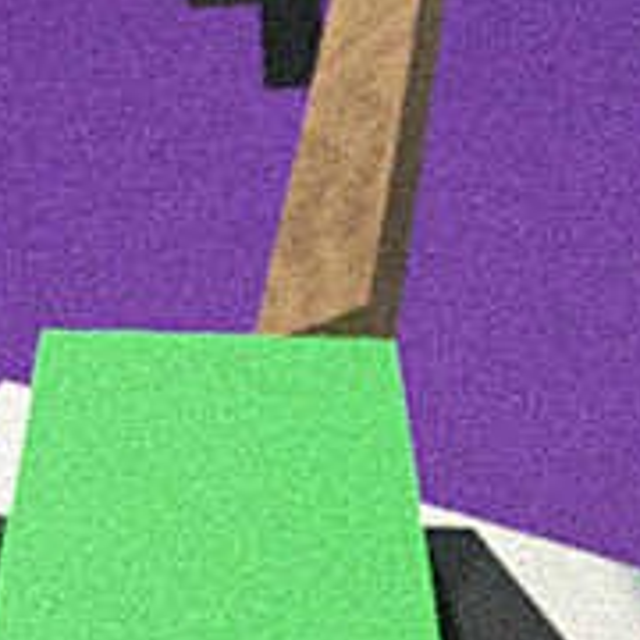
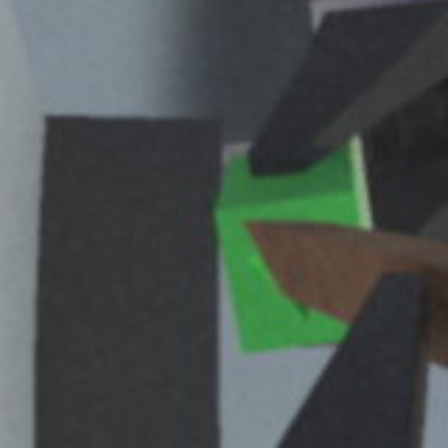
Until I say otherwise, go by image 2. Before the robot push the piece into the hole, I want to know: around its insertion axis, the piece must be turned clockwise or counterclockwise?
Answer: Counterclockwise
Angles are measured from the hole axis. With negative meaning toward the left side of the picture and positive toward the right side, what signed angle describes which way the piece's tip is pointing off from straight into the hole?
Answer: -16°
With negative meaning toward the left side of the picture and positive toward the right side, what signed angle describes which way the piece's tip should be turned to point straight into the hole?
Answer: +16°
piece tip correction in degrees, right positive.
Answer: 16
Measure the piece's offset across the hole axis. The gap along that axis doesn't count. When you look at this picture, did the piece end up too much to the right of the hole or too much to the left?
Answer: left
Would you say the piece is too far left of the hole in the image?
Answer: Yes
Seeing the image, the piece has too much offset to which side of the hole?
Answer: The left
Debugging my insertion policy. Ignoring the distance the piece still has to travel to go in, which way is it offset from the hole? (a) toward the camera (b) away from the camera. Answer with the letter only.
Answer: a
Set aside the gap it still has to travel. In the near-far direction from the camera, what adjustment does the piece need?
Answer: Move it farther from the camera.
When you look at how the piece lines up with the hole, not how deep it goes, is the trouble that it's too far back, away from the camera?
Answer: No
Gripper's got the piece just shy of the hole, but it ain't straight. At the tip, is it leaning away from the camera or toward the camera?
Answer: Away
